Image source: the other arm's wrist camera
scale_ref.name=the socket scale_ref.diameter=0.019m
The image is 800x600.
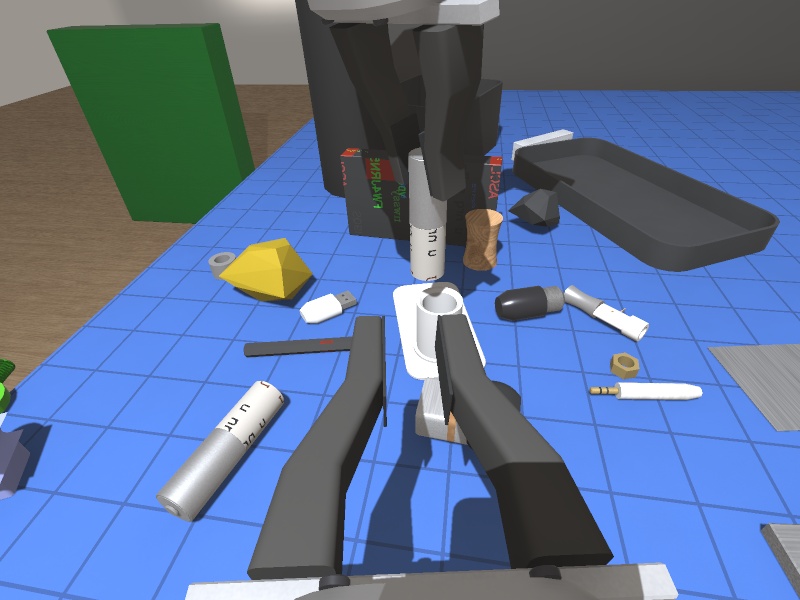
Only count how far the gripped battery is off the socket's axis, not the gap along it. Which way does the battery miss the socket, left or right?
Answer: left

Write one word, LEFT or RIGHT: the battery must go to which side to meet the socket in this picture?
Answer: RIGHT
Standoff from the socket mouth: 14 mm
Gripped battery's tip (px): [427, 271]
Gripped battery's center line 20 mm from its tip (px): [427, 239]
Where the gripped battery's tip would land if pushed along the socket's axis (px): [427, 292]

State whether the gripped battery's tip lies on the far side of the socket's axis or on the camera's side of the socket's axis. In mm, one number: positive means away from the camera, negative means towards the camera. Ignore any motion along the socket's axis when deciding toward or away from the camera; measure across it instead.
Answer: +7

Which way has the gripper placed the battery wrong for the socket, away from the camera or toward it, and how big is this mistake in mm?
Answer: Away from the camera, 7 mm.
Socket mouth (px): [439, 300]
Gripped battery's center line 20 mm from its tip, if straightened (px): [427, 239]
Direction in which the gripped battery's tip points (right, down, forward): [0.03, 0.79, 0.61]
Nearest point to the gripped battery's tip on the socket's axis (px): [440, 279]
